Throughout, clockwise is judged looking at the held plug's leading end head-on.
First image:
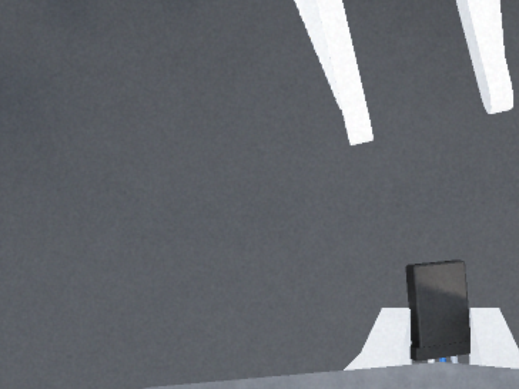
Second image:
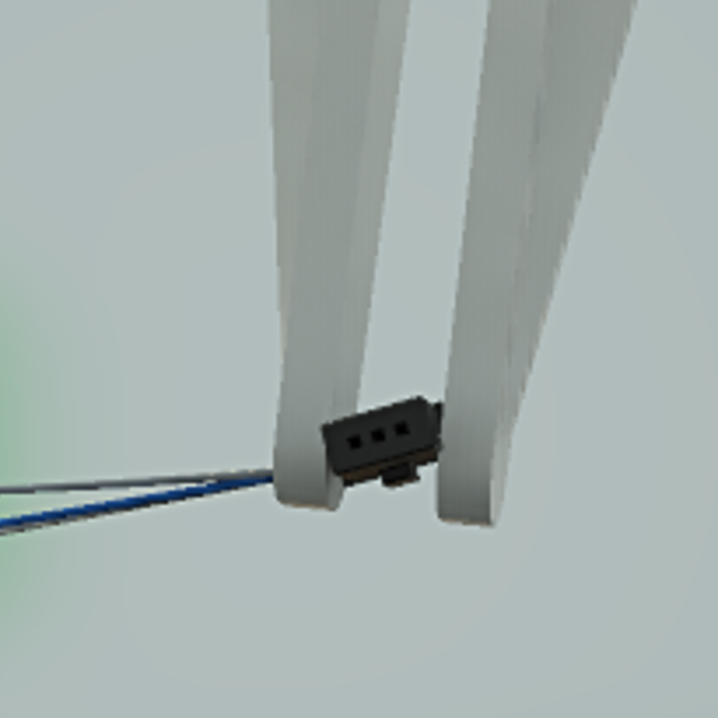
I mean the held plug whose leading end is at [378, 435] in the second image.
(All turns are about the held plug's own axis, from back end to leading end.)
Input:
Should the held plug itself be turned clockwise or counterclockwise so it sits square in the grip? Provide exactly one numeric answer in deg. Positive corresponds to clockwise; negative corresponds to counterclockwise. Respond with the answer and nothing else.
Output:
+22
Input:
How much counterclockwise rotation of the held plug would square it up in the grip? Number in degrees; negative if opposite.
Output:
-22
